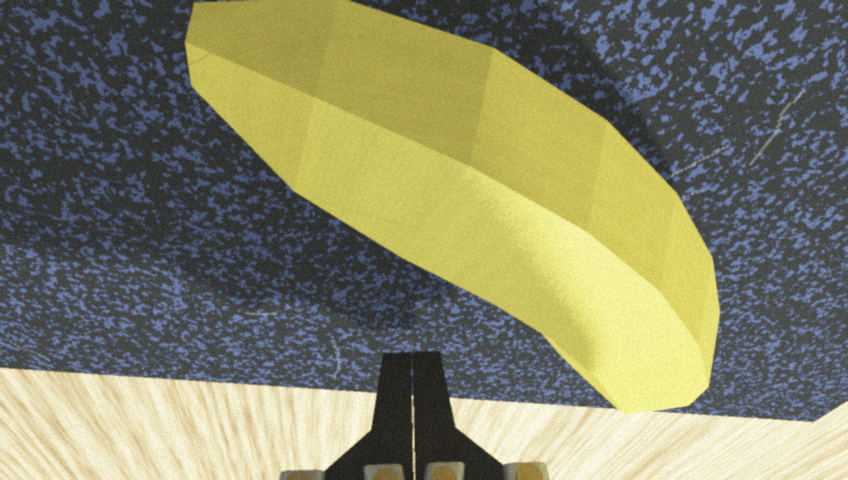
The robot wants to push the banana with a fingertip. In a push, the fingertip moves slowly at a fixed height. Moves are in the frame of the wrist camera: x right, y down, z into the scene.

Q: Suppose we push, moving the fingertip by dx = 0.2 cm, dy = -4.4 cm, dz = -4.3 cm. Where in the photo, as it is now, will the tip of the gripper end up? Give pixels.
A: [419, 149]

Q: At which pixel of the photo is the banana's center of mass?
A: [555, 255]

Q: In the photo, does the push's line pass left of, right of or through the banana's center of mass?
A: Left of it

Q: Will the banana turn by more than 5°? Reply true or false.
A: true
